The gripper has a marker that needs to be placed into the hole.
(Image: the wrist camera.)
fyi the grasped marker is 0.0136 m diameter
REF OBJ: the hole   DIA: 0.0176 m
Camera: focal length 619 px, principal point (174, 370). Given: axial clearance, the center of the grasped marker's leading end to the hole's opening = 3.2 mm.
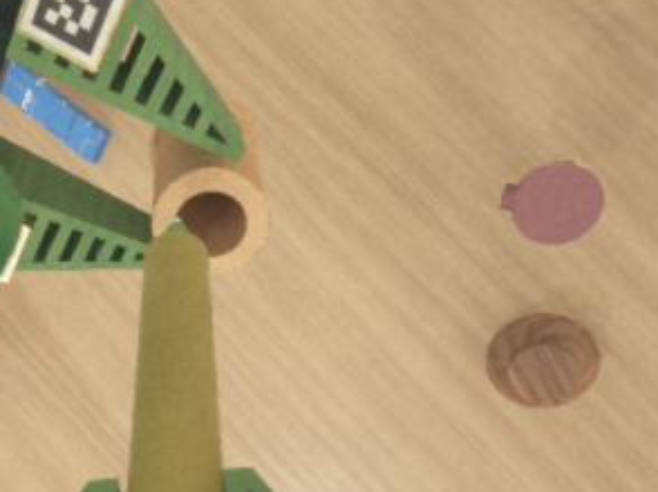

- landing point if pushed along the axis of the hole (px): (176, 213)
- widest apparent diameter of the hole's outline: 74 px
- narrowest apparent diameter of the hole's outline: 66 px
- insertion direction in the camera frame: [0.00, -0.67, 0.74]
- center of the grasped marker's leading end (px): (176, 220)
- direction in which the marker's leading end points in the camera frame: [0.00, -0.67, 0.74]
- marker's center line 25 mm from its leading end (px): (176, 281)
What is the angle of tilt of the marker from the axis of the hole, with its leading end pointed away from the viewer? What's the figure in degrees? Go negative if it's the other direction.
0
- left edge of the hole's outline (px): (173, 227)
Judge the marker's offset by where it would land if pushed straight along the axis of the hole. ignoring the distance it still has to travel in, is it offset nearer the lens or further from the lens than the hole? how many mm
nearer the lens, 4 mm
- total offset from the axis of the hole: 9 mm
